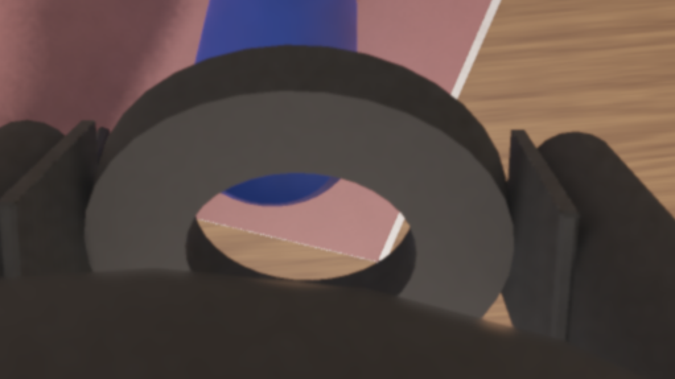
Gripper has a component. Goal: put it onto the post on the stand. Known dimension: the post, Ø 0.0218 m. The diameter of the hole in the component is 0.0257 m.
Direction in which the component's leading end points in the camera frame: [-0.02, -0.69, 0.72]
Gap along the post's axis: 9.3 mm

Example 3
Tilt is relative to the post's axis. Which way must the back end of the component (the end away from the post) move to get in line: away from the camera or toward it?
Toward it

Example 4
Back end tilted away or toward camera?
away

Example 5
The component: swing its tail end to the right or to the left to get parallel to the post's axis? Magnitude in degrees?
Left, 1 deg

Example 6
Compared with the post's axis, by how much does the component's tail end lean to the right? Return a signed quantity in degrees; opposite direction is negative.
1
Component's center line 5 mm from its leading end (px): [302, 238]
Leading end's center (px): [304, 207]
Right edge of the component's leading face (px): [503, 222]
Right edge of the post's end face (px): [339, 154]
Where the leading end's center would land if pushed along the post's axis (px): [307, 160]

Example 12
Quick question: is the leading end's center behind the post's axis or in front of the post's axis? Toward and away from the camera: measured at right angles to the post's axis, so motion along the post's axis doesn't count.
Behind
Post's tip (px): [267, 147]
